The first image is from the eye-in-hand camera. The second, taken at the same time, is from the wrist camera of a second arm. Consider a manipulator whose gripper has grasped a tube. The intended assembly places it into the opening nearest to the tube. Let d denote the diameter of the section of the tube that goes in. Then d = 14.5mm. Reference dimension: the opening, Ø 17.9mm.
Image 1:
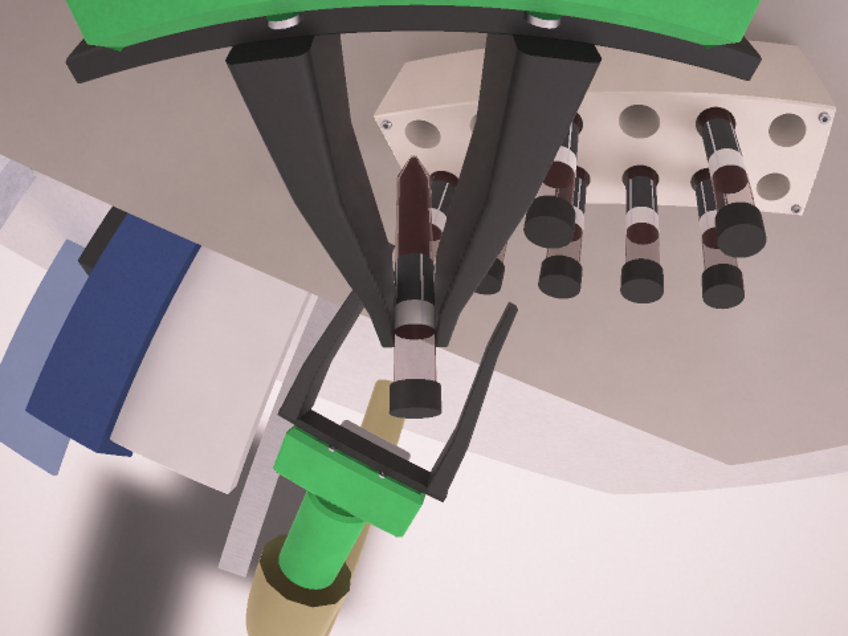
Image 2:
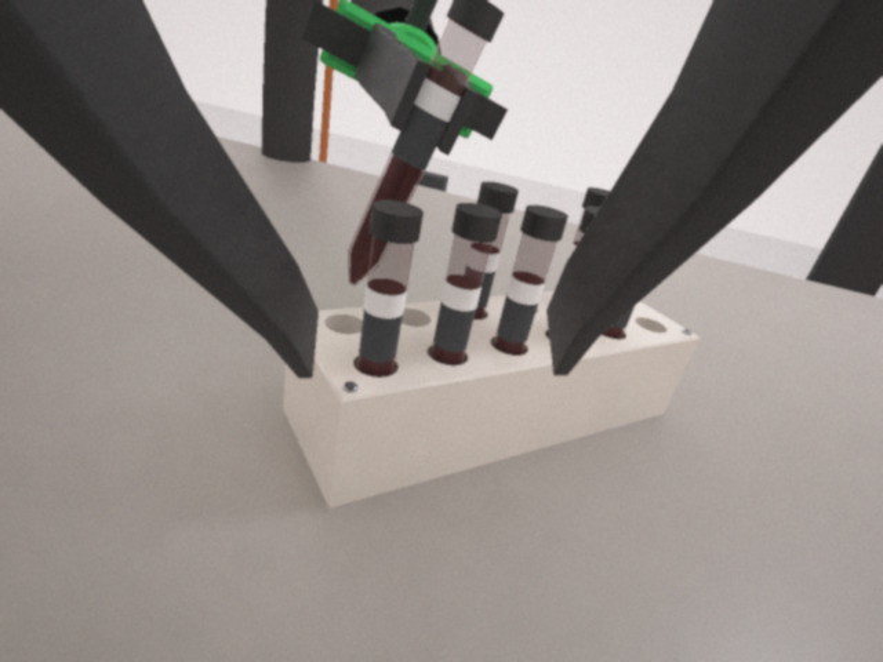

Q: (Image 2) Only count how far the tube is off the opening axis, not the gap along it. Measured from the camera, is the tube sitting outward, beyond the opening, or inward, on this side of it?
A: Outward
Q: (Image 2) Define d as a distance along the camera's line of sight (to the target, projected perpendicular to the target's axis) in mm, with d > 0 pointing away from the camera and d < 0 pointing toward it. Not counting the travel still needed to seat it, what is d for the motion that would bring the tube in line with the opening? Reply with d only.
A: -2
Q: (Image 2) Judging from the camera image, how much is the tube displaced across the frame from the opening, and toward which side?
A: 1 mm toward the right
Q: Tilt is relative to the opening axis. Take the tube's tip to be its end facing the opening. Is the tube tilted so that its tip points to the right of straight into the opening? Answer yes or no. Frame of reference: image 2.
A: no
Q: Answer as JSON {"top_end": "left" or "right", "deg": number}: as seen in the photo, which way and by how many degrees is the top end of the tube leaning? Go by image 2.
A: {"top_end": "right", "deg": 17}
